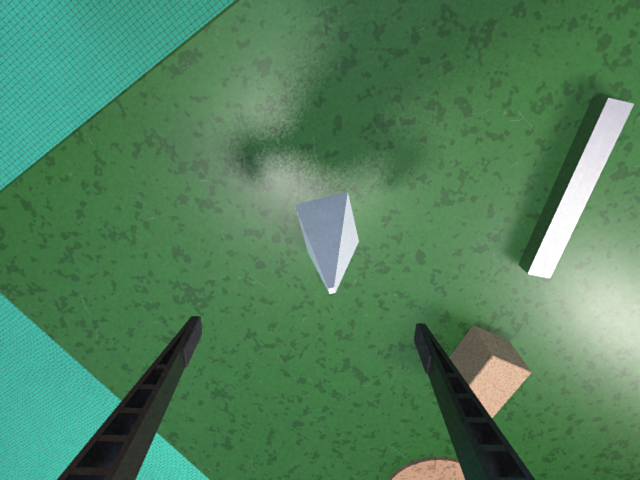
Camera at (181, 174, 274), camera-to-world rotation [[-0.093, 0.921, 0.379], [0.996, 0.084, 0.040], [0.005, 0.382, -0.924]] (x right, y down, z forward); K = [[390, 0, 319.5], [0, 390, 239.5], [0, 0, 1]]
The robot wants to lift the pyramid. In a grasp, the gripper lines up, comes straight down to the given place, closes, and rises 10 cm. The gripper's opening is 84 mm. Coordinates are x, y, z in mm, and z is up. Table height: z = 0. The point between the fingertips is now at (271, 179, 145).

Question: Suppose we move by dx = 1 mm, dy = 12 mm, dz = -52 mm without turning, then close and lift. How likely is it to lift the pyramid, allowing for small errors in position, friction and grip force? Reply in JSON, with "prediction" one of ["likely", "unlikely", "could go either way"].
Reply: {"prediction": "unlikely"}

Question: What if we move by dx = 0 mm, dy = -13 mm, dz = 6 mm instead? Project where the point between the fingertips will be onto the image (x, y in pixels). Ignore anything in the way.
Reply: (273, 335)

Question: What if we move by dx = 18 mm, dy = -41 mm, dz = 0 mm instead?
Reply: (203, 358)

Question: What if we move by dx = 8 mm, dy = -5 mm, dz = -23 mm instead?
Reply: (297, 313)

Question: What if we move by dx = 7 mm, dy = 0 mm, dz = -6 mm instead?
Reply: (307, 333)
